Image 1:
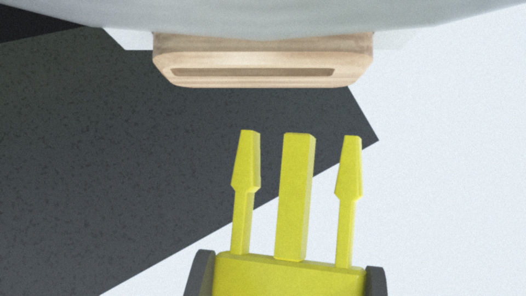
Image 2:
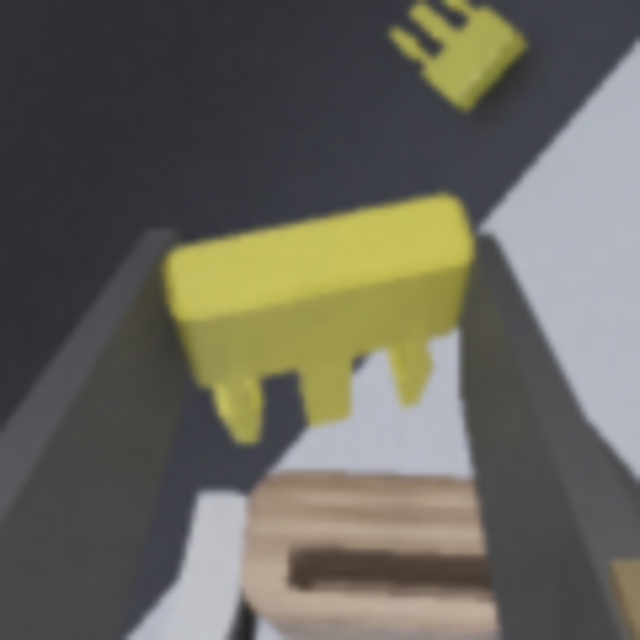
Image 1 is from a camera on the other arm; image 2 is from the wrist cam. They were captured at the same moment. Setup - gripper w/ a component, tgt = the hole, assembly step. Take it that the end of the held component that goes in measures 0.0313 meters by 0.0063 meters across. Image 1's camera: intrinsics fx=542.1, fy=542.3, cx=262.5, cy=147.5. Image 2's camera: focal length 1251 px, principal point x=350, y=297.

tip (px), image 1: x=300, y=134
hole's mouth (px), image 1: x=252, y=72
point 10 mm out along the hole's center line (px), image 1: x=252, y=122
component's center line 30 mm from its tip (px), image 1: x=289, y=261
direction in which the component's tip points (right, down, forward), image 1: [0.09, -0.99, 0.08]
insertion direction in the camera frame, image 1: [0.00, -0.99, 0.10]
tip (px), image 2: x=326, y=405
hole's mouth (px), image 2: x=391, y=573
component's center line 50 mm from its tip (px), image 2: x=319, y=265
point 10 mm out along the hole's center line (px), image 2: x=387, y=559
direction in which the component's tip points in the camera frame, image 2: [0.00, 0.41, 0.91]
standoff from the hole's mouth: 9.4 mm
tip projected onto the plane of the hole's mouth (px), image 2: x=332, y=424
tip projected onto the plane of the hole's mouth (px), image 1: x=300, y=95

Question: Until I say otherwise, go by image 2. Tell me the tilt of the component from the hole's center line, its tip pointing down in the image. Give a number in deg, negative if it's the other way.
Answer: 1

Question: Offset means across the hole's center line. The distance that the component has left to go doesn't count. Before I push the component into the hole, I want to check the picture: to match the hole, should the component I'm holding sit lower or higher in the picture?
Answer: lower

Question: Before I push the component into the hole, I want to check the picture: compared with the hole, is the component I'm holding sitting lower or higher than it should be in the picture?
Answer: higher

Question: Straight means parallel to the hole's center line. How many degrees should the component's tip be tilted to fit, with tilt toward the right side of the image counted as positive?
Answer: 5°

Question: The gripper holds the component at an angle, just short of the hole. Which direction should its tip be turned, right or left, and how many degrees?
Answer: Right, 5 degrees

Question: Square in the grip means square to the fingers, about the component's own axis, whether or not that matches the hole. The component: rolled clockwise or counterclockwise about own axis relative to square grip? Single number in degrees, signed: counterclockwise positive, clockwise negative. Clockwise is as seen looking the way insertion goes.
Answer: 13

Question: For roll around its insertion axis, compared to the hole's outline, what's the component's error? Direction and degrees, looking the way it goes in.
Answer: Counterclockwise 17°
